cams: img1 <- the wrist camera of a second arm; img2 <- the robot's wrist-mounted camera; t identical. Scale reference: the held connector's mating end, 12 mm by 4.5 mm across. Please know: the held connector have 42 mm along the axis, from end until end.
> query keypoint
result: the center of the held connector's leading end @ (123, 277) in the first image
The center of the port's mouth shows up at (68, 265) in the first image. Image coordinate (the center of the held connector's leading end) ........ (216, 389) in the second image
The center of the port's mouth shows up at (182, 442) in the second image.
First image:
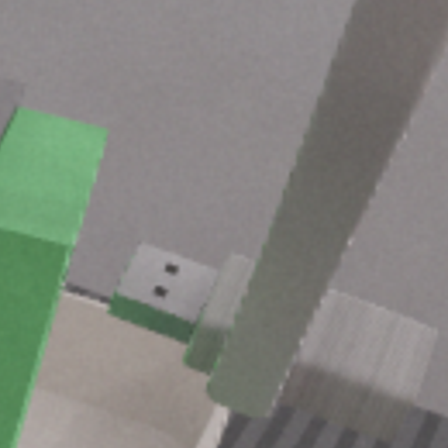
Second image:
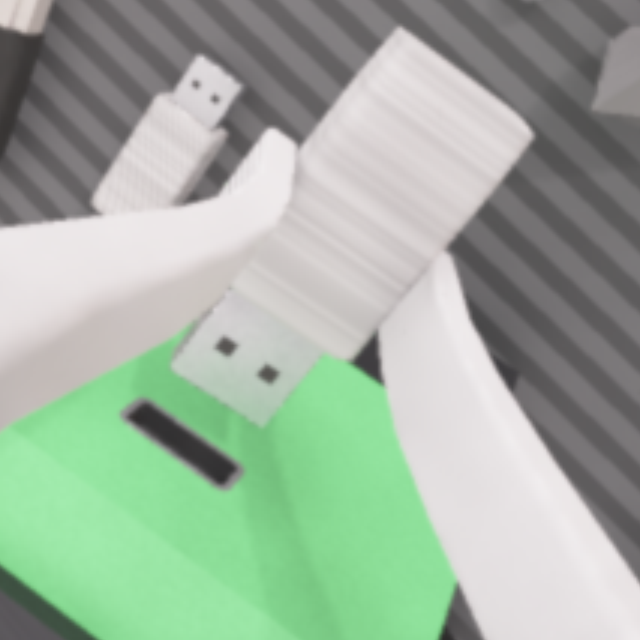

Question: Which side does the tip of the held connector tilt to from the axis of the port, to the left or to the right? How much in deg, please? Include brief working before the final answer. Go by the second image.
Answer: Tip at (216, 389)
30 mm back along its center line: (391, 172)
If it were straight, that would be at (358, 152)
The difference has a component of 38.8 px to the right
At about 10.12 px/mm, that's 38.8 / 10.12 = 3.8 mm
Its rear end leans asin(3.8 / 30) = 7° that way, so its tip points to the left
Answer: Left, 7°
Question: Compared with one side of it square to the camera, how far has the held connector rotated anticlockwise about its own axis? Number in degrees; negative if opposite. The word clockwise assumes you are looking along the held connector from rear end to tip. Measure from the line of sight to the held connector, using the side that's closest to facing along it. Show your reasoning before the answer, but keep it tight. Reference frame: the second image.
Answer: Across its tip, its midline runs from (169, 359) to (263, 419)
Square to the camera, that would run from (172, 353) to (261, 426)
So it's rolled about 14° anticlockwise
Answer: 14
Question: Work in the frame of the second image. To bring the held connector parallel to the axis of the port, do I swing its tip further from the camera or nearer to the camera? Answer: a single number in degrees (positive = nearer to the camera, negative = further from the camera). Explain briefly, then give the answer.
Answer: If it were straight, the held connector would be seen about 62° from end-on
It's seen about 65° from end-on
Its rear end leans 65 - 62 = 3° further from the camera, so its tip points nearer to the camera
Answer: -3
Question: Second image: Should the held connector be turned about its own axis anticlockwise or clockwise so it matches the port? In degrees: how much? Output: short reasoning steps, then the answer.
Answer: Across its tip, its midline runs from (169, 359) to (263, 419)
Matched to the port, that would run from (174, 352) to (259, 427)
So it's rolled about 19° anticlockwise
Answer: Clockwise, 19°
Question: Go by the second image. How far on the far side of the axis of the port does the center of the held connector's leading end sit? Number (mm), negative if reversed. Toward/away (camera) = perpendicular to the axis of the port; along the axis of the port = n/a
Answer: -0.6
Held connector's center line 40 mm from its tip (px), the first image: (402, 382)
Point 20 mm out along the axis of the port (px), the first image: (208, 302)
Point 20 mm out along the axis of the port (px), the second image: (270, 294)
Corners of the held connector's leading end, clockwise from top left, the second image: (172, 349), (263, 409), (262, 430), (167, 369)
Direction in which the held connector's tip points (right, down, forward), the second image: [-0.60, 0.77, 0.22]
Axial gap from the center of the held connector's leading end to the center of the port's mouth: 7.8 mm
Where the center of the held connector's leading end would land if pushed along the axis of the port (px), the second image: (183, 446)
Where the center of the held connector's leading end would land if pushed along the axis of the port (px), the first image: (68, 263)
